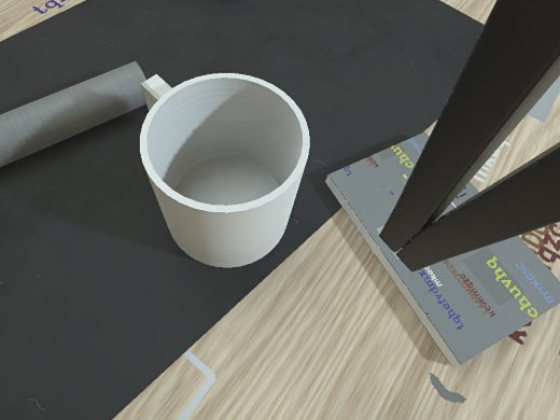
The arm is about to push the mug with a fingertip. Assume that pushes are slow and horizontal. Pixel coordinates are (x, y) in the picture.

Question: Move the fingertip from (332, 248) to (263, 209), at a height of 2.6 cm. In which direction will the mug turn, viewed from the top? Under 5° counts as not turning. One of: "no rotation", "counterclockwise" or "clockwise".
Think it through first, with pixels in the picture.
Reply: In the picture, it goes mostly left.
The center of mass is at (220, 176). Projected to the push's height, it's at (220, 184).
The push's line passes through the center of mass.
Pushing left, through the center of mass, slides it with almost no turn.
Answer: no rotation
